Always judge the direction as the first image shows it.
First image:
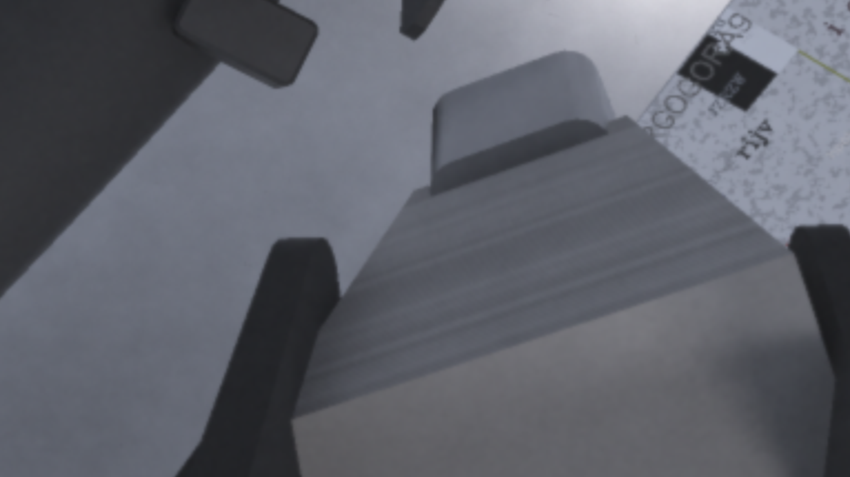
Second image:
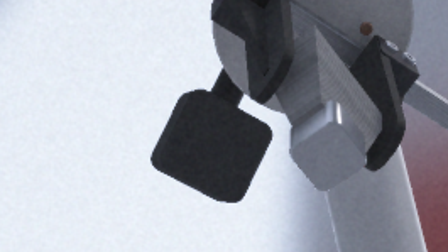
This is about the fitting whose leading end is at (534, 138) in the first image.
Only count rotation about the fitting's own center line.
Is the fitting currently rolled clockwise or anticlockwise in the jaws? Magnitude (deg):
Anticlockwise, 19 degrees

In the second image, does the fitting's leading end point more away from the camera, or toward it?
Toward
